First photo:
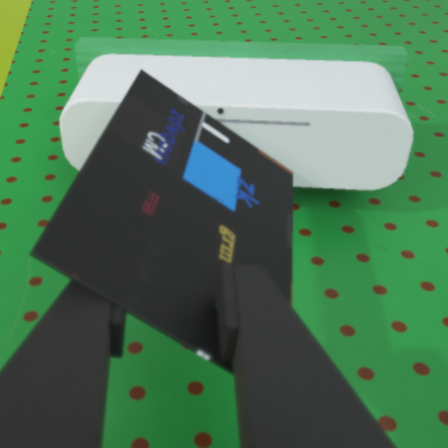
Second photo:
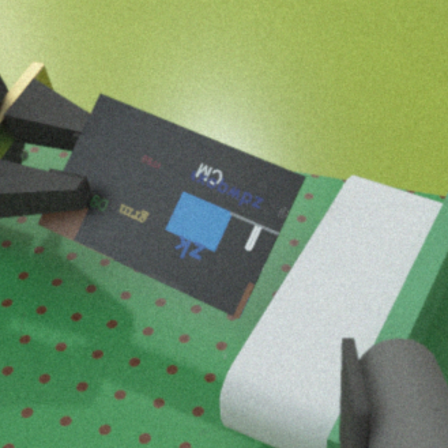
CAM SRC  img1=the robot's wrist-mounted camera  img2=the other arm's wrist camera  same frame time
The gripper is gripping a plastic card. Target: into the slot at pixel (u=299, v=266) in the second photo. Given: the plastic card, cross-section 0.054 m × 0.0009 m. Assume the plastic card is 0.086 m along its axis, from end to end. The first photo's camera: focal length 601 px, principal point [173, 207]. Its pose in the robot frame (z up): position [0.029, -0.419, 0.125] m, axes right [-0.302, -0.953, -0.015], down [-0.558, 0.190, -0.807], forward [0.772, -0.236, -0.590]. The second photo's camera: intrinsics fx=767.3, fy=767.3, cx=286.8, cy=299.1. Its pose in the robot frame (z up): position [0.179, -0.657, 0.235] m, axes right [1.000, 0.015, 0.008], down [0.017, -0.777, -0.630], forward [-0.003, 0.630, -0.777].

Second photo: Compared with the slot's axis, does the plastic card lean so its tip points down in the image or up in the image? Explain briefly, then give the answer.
Tip at [272, 247]
50 mm back along its center line: [150, 194]
If it were straight, that would be at [147, 203]
The difference has a component of 9.8 px up in the image
At about 2.79 px/mm, that's 9.8 / 2.79 = 3.5 mm
Its back end leans asin(3.5 / 50) = 4° that way, so its tip points down in the image
Final answer: Down
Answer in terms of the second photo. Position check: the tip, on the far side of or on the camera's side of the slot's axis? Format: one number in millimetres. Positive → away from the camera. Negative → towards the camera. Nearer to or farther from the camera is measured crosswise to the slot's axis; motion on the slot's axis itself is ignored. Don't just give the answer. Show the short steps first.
The second photo: tip at [272, 247], slot at [299, 266]
The first photo: tip at [218, 122], slot at [220, 120]
Let g be the gap along the axis, d the offset away from the second photo's camera, and s the offset downward in the second photo
s ≈ -3.1 mm
In the second photo it looks 10.7 mm out along the axis: 0.97 g - 0.26 d = 10.7
In the first photo it looks 0.6 mm out along the axis: 0.47 g + 0.72 d + 0.51 s = 0.6
Solving: g = 10.1 mm, d = -3.6 mm
Final answer: -3.6
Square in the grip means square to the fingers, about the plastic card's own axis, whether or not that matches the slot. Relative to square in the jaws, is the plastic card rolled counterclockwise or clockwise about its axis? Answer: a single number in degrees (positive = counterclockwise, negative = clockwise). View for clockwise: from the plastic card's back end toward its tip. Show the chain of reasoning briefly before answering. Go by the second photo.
Across its tip, its midline runs from [240, 315] to [304, 180]
Square in the fingers, that would run from [234, 301] to [307, 199]
So it's rolled about 30° clockwise
Final answer: -30
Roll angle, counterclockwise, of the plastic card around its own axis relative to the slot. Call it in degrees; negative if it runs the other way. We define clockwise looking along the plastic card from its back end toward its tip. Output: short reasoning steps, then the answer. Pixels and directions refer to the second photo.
Across its tip, its midline runs from [240, 315] to [304, 180]
Matched to the slot, that would run from [234, 298] to [306, 202]
So it's rolled about 33° clockwise
Final answer: -33
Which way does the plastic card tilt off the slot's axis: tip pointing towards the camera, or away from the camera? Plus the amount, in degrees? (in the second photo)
0°
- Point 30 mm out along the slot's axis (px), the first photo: [214, 173]
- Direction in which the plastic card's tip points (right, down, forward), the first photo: [0.17, -0.54, 0.82]
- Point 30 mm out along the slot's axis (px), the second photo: [221, 239]
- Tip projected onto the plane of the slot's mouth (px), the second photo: [299, 257]
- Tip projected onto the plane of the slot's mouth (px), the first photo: [220, 107]
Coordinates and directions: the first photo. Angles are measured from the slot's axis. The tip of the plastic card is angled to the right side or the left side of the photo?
It is angled to the right side.
